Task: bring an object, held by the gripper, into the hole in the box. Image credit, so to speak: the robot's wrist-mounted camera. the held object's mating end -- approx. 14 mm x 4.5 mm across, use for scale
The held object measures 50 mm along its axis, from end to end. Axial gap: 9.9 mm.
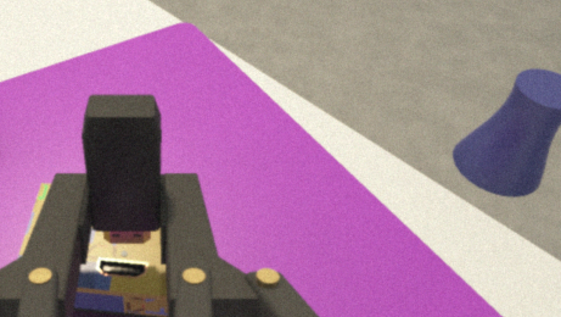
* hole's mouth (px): (121, 268)
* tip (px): (127, 238)
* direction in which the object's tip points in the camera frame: [0.00, 0.71, 0.71]
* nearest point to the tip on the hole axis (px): (120, 250)

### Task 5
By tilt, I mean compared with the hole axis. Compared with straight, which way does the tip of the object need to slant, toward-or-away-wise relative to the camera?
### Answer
Away from the camera

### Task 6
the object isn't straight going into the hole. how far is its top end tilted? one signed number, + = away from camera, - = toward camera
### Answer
+3°

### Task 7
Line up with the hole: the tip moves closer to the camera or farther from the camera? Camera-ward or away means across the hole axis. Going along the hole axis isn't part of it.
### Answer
closer

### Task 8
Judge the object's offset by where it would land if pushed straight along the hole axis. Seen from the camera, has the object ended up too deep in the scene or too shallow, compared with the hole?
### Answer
Too deep

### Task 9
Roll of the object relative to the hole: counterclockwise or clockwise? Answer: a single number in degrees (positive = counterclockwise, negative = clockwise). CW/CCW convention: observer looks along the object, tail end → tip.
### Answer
+6
